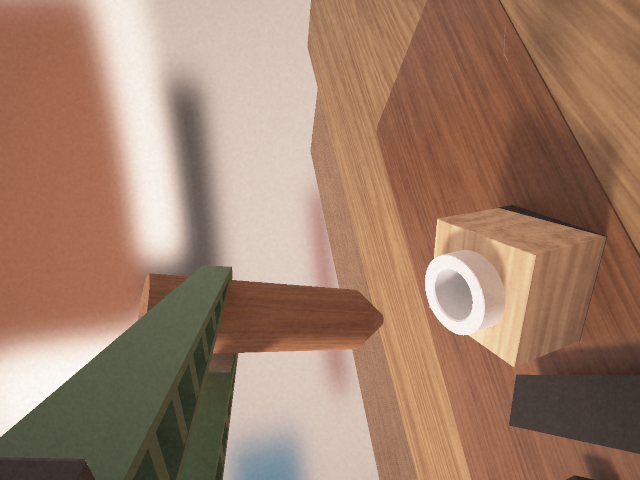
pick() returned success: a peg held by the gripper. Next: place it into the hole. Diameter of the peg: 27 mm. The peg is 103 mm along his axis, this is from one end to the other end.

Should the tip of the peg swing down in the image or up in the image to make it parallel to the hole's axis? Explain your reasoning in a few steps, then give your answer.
Tip at (378, 319)
50 mm back along its center line: (285, 317)
If it were straight, that would be at (279, 347)
The difference has a component of 27.2 px up in the image
At about 2.43 px/mm, that's 27.2 / 2.43 = 11.2 mm
Its back end leans asin(11.2 / 50) = 13° that way, so its tip points down in the image
=> Up
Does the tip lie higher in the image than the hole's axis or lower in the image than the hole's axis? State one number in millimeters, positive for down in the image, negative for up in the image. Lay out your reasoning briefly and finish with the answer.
Tip at (378, 319), hole at (451, 294)
Gap along the axis ≈ 43.6 mm
Pushed straight in, it lands at (448, 299)
Its miss has a component of 4.3 px down in the image
Scale that way ≈ 1.96 px/mm
Offset = 4.3 / 1.96 = 2.2 mm
=> 2.2
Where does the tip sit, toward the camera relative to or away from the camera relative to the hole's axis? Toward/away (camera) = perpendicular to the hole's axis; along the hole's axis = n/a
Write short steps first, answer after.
Tip at (378, 319), hole at (451, 294)
Gap along the axis ≈ 43.6 mm
Pushed straight in, it lands at (448, 299)
Its miss has a component of 4.3 px away from the camera
Scale that way ≈ 1.24 px/mm
Offset = 4.3 / 1.24 = 3.5 mm
=> Away
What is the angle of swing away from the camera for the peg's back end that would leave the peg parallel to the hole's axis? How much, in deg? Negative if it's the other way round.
14
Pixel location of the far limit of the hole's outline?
(435, 299)
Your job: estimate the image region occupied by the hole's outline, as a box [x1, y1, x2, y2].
[433, 269, 471, 320]
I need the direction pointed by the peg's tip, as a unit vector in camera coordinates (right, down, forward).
[0.85, 0.14, 0.51]
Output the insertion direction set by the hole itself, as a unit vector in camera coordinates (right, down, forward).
[0.91, -0.15, 0.38]
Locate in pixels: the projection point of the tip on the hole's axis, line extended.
(380, 314)
